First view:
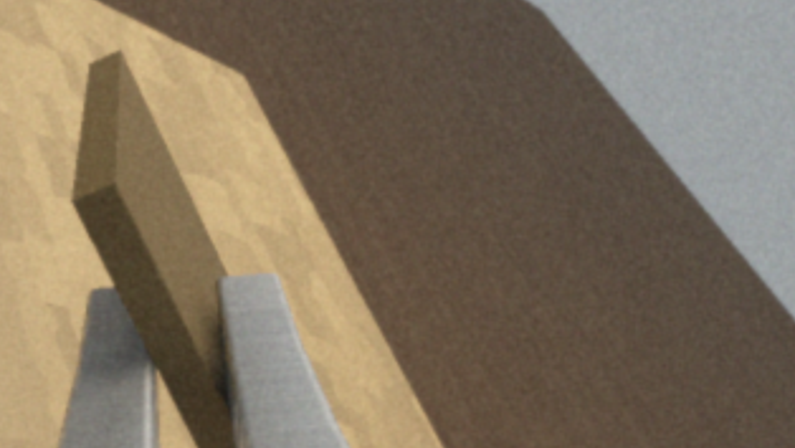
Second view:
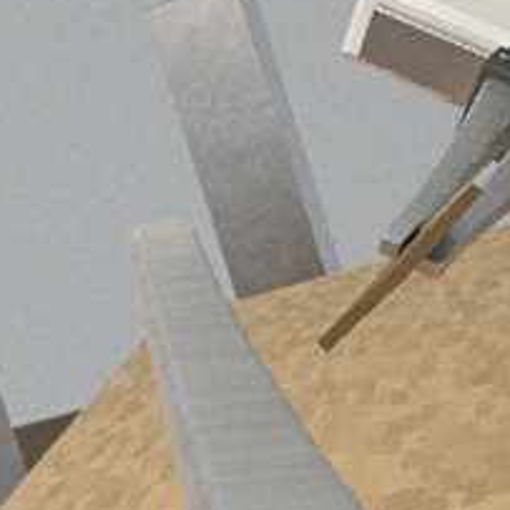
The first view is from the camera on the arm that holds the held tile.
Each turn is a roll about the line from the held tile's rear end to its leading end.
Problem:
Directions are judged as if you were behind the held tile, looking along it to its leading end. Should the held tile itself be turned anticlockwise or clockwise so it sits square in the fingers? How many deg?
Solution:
Clockwise, 20 deg
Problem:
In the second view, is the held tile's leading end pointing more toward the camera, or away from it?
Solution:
Toward
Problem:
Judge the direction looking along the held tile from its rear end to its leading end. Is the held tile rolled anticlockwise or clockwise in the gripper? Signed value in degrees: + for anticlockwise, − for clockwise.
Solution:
20
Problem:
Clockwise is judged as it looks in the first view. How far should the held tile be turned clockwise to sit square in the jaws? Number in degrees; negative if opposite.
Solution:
20
